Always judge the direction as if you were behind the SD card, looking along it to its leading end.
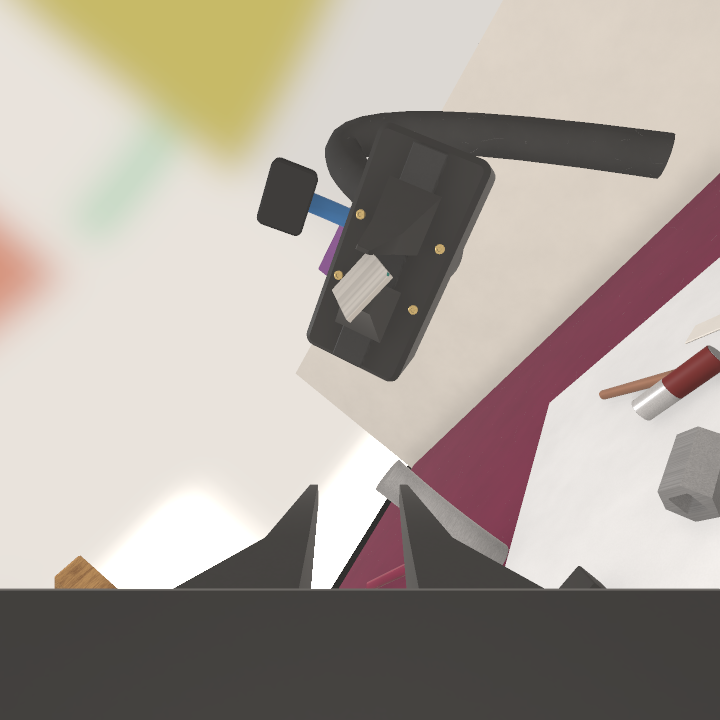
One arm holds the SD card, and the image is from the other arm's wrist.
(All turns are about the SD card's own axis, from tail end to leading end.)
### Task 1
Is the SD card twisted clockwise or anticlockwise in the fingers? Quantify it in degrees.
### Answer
anticlockwise, 23°

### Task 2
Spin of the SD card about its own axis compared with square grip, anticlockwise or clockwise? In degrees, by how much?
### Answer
anticlockwise, 23°
